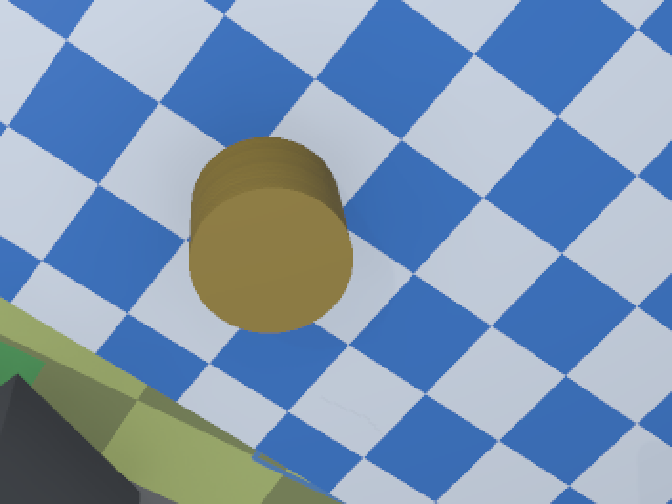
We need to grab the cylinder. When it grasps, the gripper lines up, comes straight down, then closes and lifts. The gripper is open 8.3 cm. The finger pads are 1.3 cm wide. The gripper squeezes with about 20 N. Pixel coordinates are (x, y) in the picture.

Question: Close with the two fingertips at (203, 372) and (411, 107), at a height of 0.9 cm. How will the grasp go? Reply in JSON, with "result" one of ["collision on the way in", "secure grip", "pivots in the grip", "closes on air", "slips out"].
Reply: {"result": "secure grip"}
